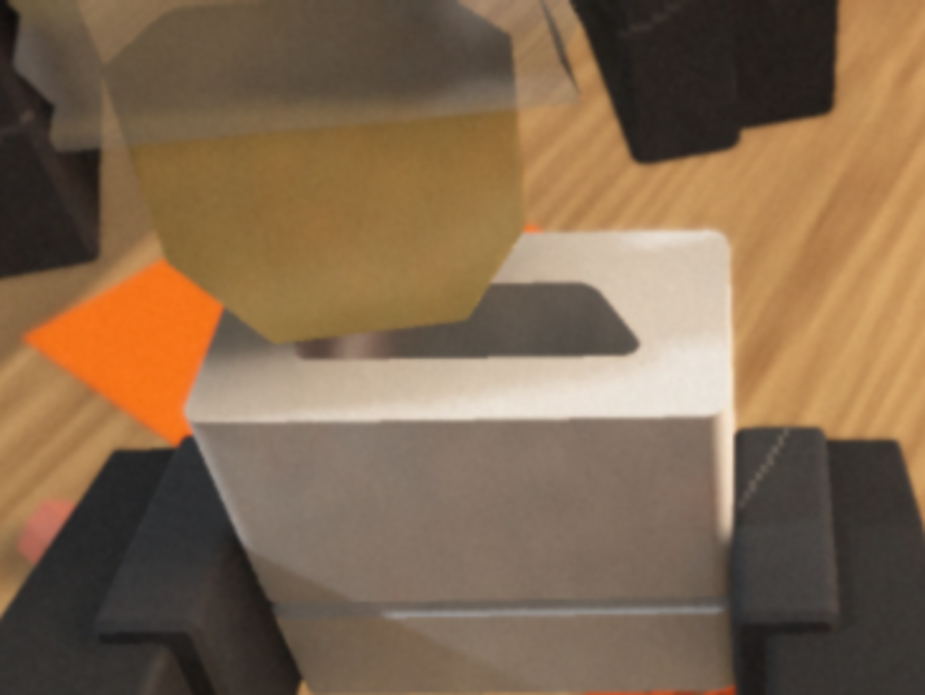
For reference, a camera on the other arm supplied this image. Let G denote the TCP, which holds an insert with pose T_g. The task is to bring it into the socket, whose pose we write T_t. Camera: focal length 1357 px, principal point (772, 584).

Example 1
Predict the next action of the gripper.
Tilt the insert's rear end 3° left, pivoting on its tip. Twist it 15° clockwise, as seen from its rear end. Shift the insert 6.0 mm right and 2.0 mm towards the camera. Then push it straight in.
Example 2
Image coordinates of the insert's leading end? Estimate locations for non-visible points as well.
(369, 312)
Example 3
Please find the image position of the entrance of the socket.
(473, 319)
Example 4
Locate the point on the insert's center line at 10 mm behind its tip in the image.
(339, 169)
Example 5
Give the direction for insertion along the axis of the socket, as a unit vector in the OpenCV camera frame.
[0.00, 0.65, 0.76]
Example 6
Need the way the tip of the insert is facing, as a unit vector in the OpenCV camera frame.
[-0.06, 0.65, 0.76]
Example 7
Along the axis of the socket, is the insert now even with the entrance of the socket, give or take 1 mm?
yes
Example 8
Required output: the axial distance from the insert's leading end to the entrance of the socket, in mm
0.5
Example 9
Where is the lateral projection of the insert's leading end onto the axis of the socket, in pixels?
(471, 313)
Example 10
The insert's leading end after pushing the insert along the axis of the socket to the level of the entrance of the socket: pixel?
(371, 319)
